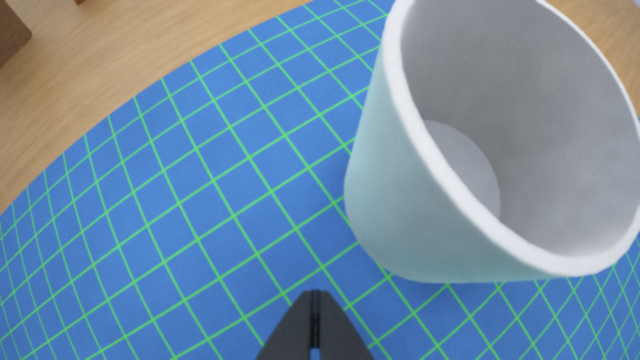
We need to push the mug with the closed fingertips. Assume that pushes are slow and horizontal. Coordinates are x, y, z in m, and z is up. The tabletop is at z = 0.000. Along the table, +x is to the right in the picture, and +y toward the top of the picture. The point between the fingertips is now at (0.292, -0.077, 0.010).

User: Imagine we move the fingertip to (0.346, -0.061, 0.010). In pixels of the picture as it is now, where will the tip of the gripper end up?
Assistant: (437, 264)

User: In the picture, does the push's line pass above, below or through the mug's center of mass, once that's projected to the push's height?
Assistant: Below it

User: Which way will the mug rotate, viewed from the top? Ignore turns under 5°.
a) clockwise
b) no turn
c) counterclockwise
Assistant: c

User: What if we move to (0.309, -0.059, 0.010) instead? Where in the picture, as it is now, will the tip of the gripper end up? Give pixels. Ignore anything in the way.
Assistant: (355, 265)

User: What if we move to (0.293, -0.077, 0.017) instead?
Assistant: (317, 308)
